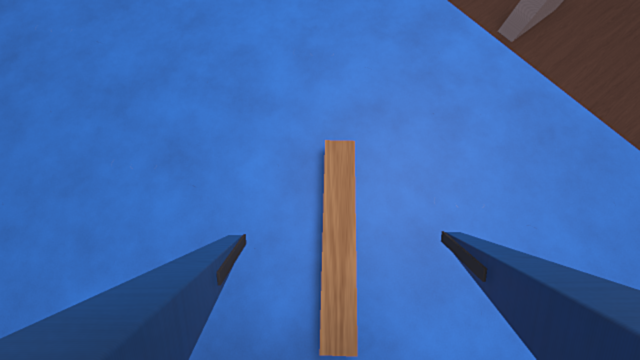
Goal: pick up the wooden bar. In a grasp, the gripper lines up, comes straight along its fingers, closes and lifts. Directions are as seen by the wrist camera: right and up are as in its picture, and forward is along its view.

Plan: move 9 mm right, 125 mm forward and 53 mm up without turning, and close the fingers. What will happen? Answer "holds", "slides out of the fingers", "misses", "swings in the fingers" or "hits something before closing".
misses

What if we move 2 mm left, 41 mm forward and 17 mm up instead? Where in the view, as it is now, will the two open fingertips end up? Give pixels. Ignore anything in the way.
[260, 197] and [406, 195]

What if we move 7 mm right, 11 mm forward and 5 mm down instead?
[266, 244] and [444, 242]

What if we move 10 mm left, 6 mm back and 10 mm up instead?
[220, 220] and [425, 217]

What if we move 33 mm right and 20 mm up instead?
[314, 196] and [509, 193]
